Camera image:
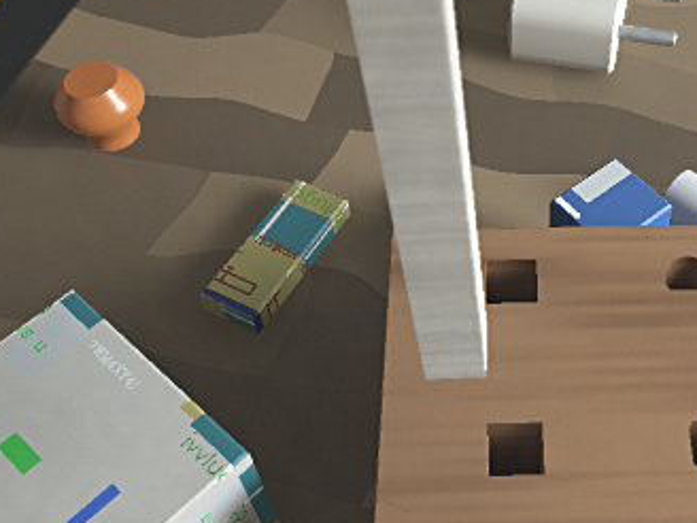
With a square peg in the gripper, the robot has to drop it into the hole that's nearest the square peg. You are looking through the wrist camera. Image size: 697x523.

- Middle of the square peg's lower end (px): (456, 352)
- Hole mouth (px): (515, 448)
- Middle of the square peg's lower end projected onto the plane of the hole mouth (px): (464, 450)

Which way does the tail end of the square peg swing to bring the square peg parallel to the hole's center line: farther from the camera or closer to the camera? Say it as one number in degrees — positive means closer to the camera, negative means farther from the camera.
0
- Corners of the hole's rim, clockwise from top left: (486, 423), (542, 422), (544, 474), (487, 476)
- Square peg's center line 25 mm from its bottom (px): (441, 253)

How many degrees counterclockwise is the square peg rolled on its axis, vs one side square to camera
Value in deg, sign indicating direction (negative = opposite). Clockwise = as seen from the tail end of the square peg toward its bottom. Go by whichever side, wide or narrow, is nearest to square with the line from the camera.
-8

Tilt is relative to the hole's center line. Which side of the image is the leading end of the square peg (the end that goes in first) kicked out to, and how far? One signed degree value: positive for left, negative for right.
-2°

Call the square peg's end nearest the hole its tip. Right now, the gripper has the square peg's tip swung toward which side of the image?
Right
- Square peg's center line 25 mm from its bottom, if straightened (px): (448, 252)
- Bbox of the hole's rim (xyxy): [486, 422, 544, 476]

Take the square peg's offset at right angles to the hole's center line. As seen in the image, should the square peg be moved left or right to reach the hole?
Right
